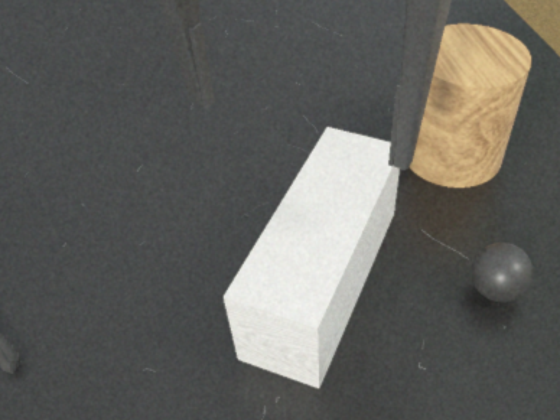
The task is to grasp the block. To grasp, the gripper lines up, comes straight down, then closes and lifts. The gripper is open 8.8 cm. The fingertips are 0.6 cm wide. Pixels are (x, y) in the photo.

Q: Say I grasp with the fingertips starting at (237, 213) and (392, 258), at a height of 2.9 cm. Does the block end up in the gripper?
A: Yes
